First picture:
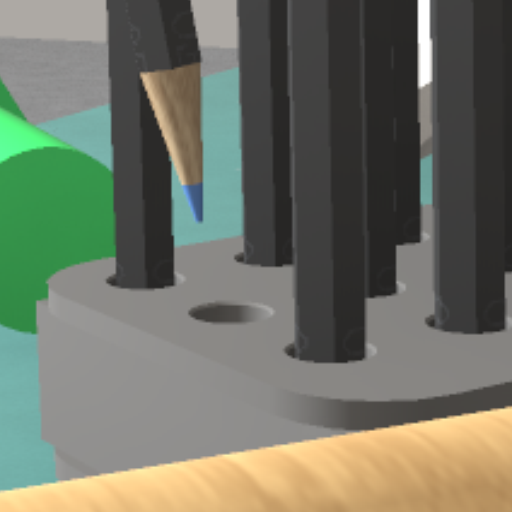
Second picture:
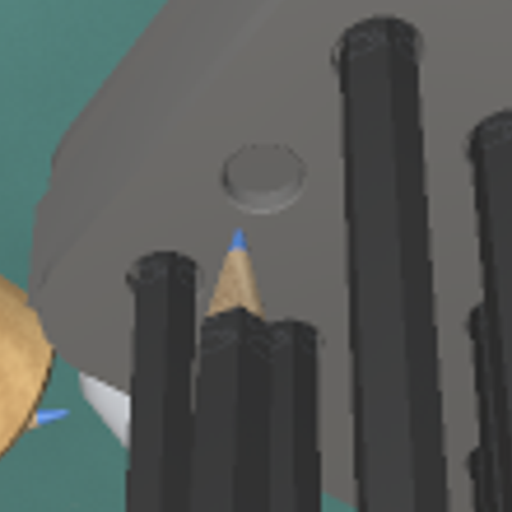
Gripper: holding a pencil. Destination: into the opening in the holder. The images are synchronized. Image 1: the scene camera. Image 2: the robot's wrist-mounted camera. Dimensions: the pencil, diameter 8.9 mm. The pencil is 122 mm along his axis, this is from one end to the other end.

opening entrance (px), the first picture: (231, 312)
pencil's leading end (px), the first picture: (199, 221)
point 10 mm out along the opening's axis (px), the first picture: (228, 234)
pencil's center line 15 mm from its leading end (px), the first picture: (177, 103)
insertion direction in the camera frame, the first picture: [0.04, 0.99, 0.13]
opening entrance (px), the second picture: (263, 179)
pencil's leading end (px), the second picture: (239, 233)
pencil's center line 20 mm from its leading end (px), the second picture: (234, 339)
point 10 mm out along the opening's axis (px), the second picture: (263, 238)
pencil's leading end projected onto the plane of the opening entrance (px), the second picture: (239, 161)
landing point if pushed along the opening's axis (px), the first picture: (202, 316)
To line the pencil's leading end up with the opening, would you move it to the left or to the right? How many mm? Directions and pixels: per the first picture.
right, 4 mm
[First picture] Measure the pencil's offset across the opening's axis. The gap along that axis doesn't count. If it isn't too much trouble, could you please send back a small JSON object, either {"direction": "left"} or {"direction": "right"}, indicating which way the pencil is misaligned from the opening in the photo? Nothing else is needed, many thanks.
{"direction": "left"}
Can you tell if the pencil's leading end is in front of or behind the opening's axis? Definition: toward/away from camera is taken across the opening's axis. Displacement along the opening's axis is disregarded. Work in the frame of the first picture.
in front
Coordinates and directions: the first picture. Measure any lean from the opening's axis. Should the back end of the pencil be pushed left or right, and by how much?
Right, 8.9°
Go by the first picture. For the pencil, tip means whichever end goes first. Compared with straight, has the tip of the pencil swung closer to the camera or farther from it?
closer
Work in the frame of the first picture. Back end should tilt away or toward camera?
toward
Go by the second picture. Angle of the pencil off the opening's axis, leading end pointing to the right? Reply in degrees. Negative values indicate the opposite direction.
1.0
